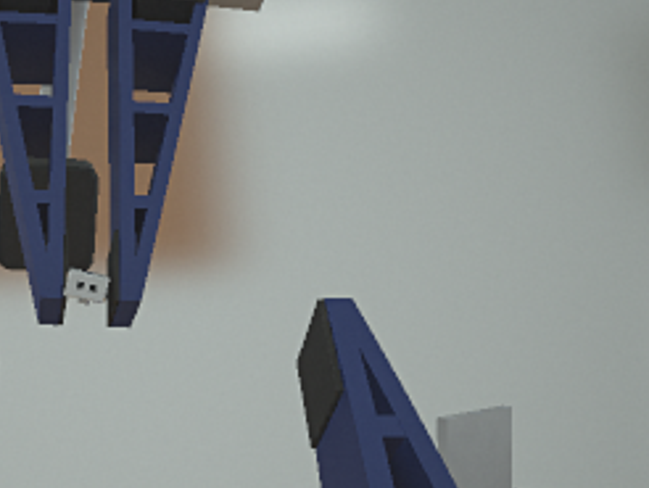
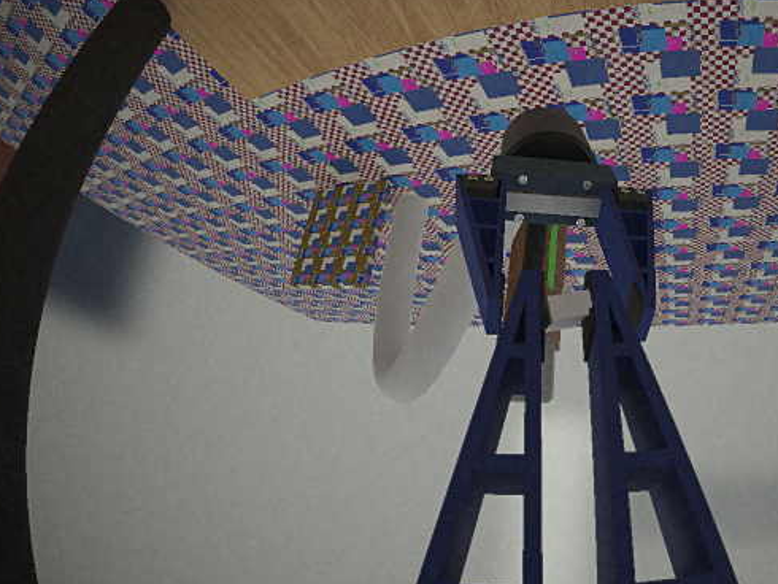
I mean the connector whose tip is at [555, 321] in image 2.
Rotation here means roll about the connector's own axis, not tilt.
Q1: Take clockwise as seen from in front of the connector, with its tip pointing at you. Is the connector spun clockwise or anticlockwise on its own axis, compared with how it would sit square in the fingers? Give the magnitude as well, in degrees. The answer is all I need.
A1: Clockwise, 10°
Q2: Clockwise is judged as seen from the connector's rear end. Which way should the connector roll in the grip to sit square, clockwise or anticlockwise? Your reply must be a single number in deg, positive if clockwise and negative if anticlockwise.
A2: 10
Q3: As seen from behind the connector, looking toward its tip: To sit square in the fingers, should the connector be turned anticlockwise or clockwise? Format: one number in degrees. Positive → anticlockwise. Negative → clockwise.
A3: -10
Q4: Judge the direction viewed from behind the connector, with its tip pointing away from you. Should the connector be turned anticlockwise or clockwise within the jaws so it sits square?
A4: Clockwise
